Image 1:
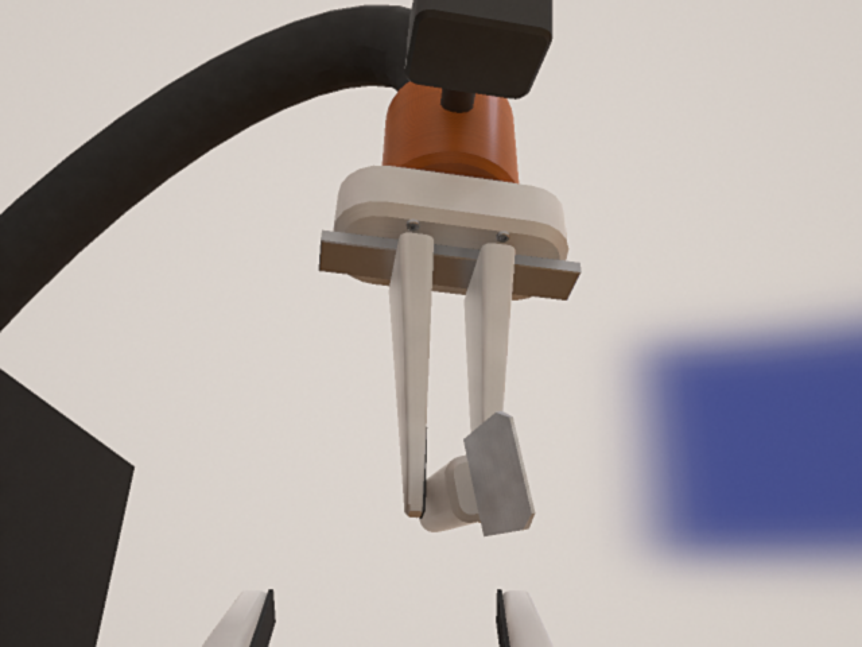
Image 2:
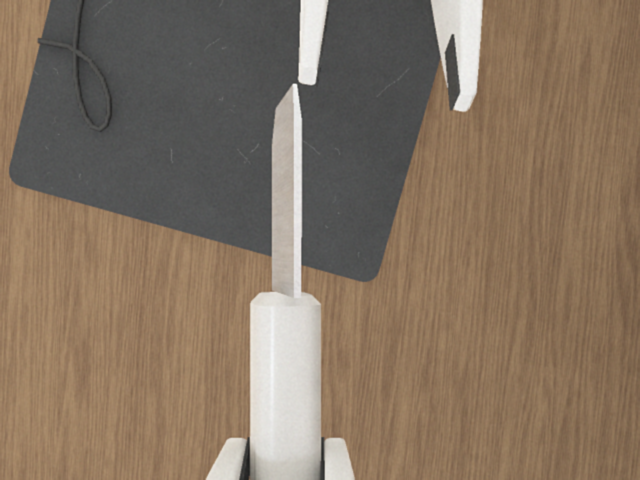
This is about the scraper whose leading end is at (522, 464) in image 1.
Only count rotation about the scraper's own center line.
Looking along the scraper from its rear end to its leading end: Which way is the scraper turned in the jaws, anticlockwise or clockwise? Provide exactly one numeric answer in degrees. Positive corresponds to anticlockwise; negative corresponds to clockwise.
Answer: -15
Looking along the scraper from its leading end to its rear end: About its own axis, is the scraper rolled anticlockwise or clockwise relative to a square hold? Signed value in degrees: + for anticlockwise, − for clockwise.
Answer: 15
